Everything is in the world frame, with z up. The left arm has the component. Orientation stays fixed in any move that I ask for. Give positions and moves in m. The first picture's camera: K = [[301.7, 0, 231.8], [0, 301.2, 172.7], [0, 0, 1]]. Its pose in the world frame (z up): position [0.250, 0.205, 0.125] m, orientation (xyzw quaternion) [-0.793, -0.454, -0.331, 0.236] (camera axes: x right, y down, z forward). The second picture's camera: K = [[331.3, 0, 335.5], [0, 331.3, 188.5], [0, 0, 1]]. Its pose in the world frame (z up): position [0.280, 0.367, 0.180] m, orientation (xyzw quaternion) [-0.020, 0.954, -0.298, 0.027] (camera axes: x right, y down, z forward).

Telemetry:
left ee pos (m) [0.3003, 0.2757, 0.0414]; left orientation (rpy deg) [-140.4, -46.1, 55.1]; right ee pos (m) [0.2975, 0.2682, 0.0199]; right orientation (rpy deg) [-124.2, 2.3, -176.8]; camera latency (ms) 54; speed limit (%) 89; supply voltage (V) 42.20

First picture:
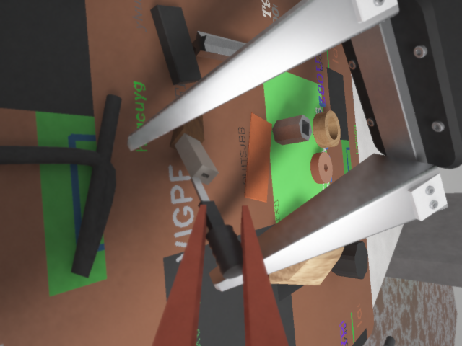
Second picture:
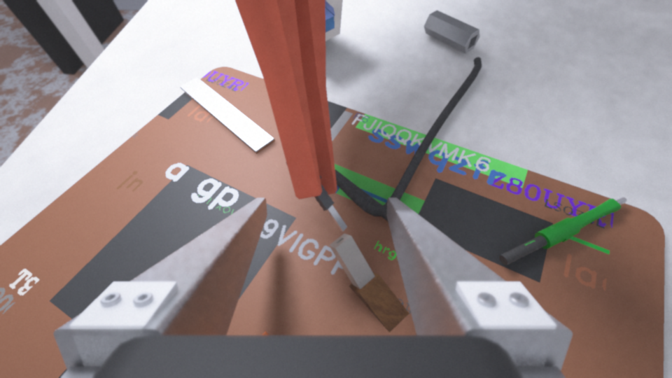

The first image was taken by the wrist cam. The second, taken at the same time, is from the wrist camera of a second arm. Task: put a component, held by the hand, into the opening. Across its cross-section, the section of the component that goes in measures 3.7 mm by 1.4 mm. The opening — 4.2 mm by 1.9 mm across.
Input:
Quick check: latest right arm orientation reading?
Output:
[-124.2, 2.3, -176.8]

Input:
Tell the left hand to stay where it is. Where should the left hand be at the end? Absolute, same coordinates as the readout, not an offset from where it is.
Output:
[0.3003, 0.2757, 0.0414]
